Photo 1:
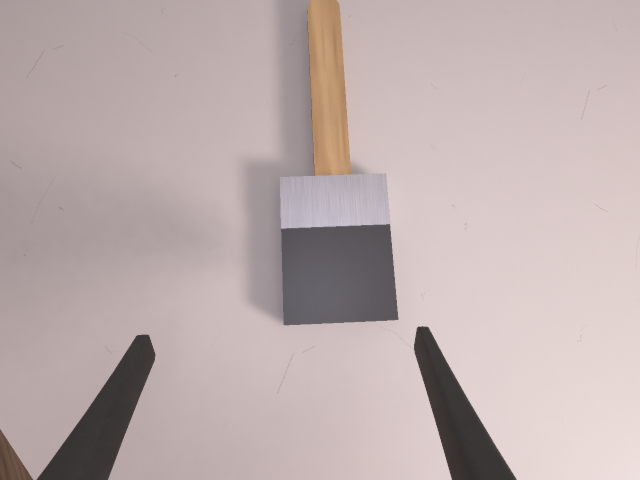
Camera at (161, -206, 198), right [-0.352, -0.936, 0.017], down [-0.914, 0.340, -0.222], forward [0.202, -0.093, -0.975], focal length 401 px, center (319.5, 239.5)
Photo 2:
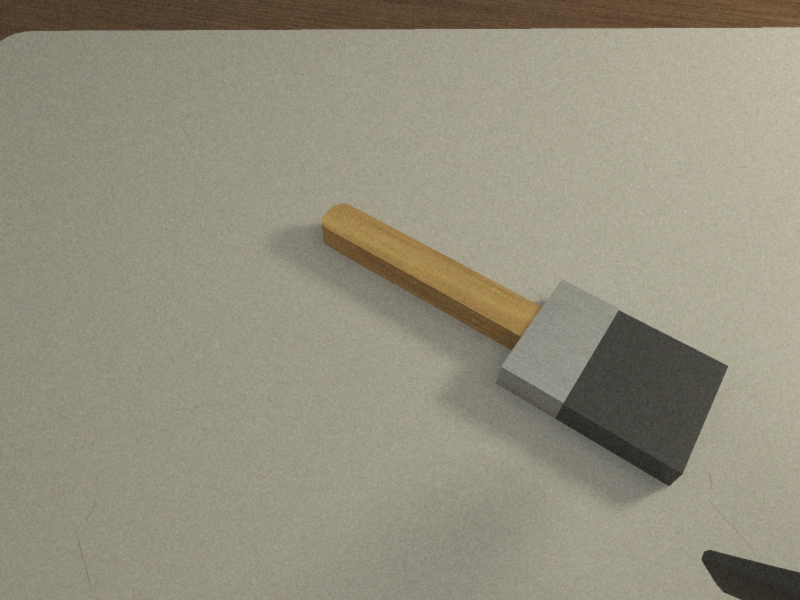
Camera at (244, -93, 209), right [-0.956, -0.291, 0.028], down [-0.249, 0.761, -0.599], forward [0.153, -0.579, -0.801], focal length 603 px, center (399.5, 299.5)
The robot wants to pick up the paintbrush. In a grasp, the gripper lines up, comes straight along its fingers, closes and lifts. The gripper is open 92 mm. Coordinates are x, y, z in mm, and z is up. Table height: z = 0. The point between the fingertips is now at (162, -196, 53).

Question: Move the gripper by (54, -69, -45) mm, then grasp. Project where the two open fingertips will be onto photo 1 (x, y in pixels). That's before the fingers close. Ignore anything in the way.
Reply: (293, 188) and (475, 184)

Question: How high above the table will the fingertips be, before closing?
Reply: 8 mm

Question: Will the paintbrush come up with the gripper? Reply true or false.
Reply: false

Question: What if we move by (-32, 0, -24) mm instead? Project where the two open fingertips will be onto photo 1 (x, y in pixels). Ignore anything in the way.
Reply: (198, 423) and (433, 415)

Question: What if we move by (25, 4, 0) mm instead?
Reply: (123, 281) and (378, 275)
